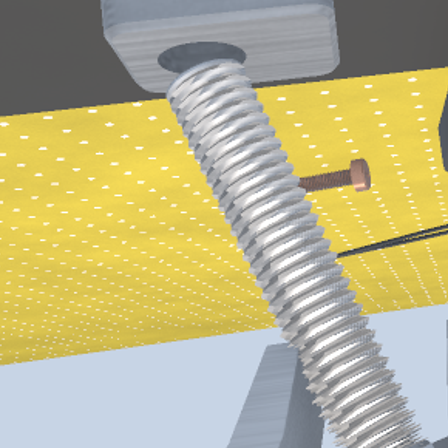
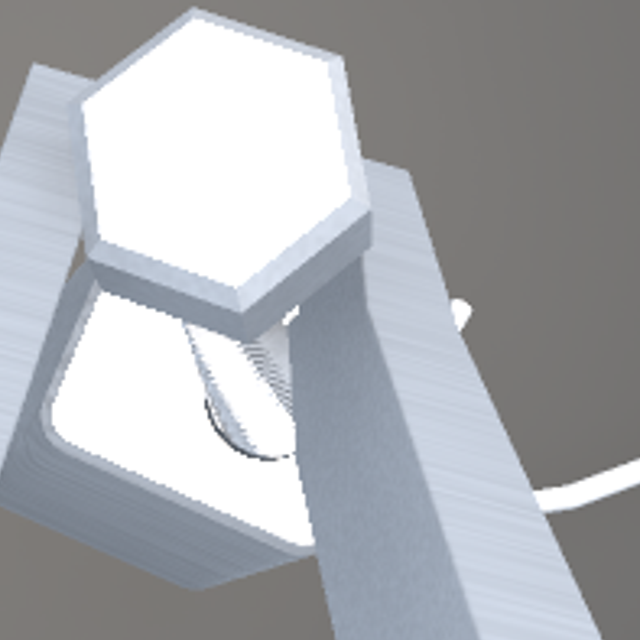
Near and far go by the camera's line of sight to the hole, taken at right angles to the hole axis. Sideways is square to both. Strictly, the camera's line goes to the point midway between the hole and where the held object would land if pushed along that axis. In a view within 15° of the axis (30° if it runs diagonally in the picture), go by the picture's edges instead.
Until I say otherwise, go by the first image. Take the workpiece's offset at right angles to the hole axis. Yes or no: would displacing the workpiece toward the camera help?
No

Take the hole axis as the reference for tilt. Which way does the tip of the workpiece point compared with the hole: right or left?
Left

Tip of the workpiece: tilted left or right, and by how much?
Left by 19°

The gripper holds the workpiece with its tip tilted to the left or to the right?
The tip is tilted to the left.

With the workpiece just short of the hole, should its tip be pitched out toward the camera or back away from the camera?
Out toward the camera

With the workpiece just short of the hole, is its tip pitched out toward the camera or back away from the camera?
Back away from the camera

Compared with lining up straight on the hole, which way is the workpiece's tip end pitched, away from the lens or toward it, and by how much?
Away from the lens, 6°
